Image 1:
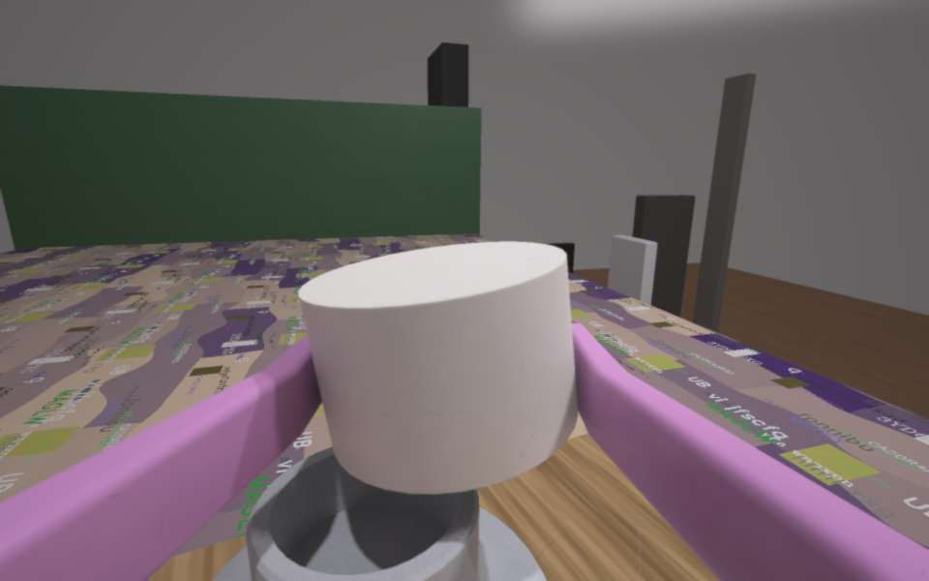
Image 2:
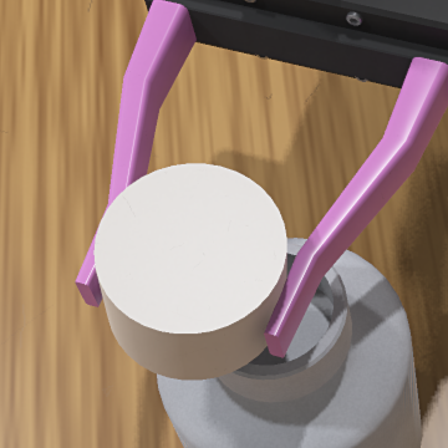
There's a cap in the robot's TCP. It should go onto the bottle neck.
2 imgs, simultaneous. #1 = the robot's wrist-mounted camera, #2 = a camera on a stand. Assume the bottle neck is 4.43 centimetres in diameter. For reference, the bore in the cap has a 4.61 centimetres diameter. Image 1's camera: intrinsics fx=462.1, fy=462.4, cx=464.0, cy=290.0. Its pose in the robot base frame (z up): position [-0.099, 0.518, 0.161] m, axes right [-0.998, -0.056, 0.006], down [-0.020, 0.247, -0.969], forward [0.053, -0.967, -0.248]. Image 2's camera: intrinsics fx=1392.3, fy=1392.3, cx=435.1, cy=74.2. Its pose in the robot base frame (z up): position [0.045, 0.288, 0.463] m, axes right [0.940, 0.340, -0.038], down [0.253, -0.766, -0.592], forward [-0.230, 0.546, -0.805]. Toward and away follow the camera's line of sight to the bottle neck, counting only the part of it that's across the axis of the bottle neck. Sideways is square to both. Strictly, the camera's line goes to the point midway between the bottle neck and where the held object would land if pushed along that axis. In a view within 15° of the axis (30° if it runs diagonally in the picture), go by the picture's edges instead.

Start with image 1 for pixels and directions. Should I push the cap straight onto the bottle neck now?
Not yet. Swing the cap's top 8° right, pivoting on its lower end. Move the cap 18.0 mm left and 6.4 mm closer to the camera. Then push it straight on.
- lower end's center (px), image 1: (455,412)
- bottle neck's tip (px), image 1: (368,497)
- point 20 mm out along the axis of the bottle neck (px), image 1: (363,406)
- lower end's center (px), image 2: (197,296)
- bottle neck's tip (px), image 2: (271,307)
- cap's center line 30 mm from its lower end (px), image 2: (191,247)
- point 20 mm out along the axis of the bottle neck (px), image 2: (261,274)
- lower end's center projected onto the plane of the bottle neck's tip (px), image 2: (205,318)
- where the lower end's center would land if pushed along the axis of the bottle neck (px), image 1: (455,471)

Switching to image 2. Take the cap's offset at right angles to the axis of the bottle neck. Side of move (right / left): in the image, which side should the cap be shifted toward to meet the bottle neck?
Right

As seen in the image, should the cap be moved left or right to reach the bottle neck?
Right
